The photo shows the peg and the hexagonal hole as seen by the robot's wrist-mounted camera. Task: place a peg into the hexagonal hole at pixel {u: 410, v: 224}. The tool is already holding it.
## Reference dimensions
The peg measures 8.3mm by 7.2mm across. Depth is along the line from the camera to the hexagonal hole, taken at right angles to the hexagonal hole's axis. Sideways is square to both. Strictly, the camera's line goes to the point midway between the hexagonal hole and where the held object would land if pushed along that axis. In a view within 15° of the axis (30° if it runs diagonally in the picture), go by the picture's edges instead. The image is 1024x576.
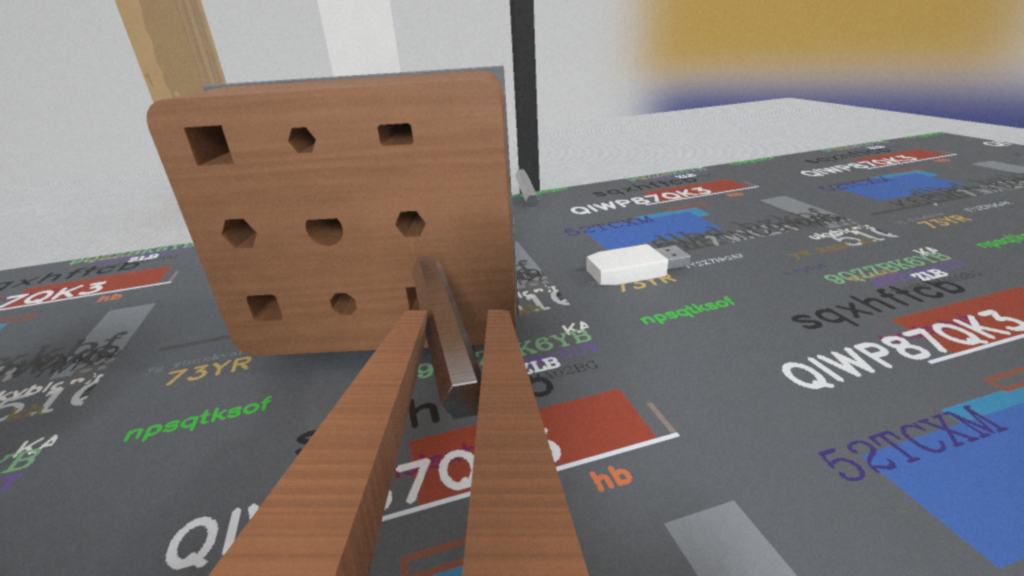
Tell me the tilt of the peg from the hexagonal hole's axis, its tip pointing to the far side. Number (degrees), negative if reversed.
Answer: +9

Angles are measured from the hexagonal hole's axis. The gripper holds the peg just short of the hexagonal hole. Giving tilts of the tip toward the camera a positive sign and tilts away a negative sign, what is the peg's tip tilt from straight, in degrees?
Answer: -9°

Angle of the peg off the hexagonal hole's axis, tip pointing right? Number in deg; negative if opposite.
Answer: -13
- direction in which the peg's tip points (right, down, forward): [-0.26, -0.41, 0.87]
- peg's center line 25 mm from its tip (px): [438, 309]

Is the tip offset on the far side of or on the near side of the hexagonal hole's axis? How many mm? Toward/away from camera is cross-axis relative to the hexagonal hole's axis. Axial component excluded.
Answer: 8.1 mm to the far side

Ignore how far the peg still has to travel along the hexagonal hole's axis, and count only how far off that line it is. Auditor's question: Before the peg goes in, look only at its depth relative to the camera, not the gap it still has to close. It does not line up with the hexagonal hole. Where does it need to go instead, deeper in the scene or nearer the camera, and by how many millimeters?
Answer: Nearer the camera, 8.1 mm

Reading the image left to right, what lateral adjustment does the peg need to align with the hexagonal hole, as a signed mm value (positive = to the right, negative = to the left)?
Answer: -8.7 mm

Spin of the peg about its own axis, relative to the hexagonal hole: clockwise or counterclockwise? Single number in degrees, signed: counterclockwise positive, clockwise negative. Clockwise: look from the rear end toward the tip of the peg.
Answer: -3

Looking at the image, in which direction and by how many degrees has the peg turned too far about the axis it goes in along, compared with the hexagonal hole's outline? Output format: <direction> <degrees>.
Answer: clockwise 3

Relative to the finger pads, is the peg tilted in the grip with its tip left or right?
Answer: left
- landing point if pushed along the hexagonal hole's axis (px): [429, 261]
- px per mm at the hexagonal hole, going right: 3.8
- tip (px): [426, 268]
